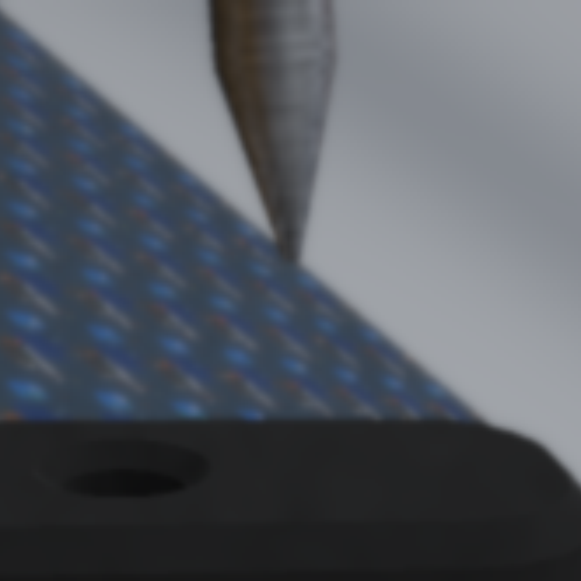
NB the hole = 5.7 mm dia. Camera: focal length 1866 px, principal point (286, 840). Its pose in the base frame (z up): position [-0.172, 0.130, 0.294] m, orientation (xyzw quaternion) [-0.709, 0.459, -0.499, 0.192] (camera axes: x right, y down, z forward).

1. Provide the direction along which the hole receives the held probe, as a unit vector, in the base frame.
[0.04, -0.51, -0.86]
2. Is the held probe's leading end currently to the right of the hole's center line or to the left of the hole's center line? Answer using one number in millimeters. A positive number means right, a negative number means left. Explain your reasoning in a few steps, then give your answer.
Leading end at (292, 261), hole at (122, 467)
Gap along the axis ≈ 9.5 mm
Pushed straight in, it lands at (286, 486)
Its miss has a component of 164.3 px right
Scale that way ≈ 22.98 px/mm
Offset = 164.3 / 22.98 = 7.1 mm
Answer: 7.1
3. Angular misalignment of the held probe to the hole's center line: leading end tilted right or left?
Right
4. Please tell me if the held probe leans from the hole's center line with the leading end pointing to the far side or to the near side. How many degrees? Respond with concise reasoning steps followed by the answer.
If it were straight, the held probe would be seen about 77° from end-on
It's seen about 87° from end-on
Its back end leans 87 - 77 = 10° to the far side, so its leading end points to the near side
Answer: Near side, 10°
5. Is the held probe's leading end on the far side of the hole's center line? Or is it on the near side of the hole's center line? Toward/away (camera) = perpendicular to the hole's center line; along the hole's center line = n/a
Near side
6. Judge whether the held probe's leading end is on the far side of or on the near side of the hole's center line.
Near side
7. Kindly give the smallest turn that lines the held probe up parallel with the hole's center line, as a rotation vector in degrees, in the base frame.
[7, -8, 5]
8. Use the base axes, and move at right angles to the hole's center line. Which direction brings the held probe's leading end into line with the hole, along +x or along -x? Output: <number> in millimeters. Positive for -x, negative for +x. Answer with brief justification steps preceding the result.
Move right ≈ -7.1 mm, along [0.12, -0.85, 0.51]
Move to the far side ≈ 2.3 mm, along [0.99, 0.12, -0.02]
x: -7.1 × 0.12 + 2.3 × 0.99 = 1.4 mm
Answer: -1.4
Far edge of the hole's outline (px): (124, 446)
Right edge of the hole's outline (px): (187, 467)
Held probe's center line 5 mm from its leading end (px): (281, 129)
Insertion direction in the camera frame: [-0.02, 0.87, 0.50]
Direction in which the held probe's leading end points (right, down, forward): [0.09, 0.94, 0.34]
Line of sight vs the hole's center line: 71°
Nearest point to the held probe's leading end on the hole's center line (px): (117, 245)
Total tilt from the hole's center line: 12°
